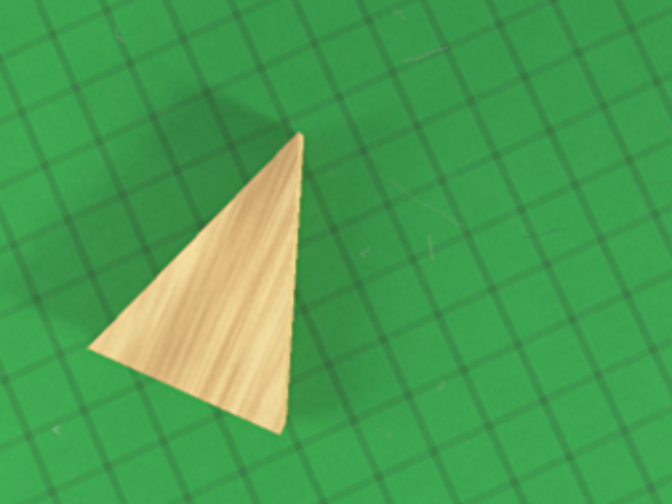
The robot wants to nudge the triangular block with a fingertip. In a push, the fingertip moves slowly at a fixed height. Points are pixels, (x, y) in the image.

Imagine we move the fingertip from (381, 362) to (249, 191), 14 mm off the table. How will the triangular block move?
It slides, and turns counterclockwise by about 25° (seen from above).
